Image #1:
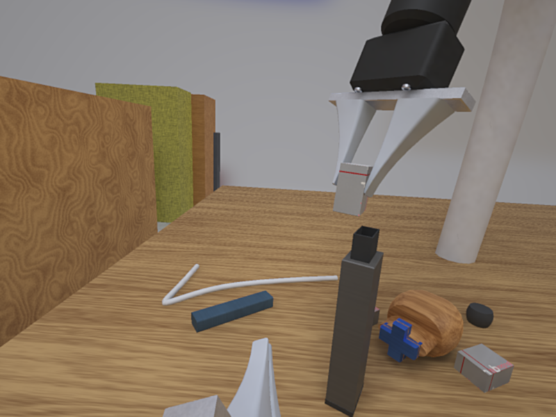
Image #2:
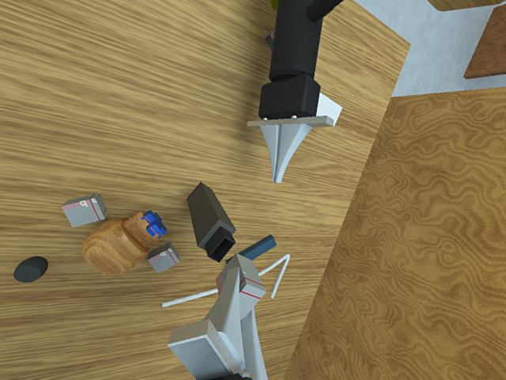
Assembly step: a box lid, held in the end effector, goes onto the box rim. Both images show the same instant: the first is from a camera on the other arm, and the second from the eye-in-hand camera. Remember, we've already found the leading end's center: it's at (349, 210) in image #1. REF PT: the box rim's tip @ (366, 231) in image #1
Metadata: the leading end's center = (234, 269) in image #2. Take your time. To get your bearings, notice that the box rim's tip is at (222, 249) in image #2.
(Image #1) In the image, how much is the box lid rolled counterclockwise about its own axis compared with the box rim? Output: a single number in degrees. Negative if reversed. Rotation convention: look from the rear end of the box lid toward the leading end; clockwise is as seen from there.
+4.4

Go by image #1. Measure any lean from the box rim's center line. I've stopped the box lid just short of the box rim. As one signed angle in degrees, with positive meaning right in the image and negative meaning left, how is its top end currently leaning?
3.1°

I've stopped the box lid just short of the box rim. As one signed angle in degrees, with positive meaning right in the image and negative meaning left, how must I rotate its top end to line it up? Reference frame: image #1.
-3.1°

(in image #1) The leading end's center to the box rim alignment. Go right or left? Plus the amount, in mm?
right, 12 mm

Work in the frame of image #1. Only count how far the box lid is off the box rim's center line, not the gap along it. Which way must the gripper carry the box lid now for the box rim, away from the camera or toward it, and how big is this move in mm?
Toward the camera, 8 mm.

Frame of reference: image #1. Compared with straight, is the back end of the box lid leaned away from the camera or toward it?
Away from the camera

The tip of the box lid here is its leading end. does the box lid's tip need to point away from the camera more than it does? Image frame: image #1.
yes

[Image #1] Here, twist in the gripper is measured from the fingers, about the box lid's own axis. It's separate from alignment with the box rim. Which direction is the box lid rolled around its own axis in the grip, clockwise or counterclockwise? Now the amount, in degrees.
counterclockwise, 31.8°

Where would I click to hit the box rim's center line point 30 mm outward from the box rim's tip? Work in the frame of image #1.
(373, 182)

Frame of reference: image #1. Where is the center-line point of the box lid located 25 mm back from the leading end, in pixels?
(356, 171)

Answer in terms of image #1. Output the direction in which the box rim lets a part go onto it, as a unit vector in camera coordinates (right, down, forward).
[-0.05, 0.97, 0.25]

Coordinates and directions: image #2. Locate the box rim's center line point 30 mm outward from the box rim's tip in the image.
(233, 277)

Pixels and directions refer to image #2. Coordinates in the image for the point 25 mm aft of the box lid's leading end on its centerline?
(242, 297)

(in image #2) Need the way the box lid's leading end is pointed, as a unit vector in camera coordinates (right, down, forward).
[-0.29, -0.33, 0.90]

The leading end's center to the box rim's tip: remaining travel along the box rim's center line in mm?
9 mm

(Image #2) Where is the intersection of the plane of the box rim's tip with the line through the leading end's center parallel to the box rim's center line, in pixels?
(230, 261)

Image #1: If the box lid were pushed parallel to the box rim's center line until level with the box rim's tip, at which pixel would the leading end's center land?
(348, 225)
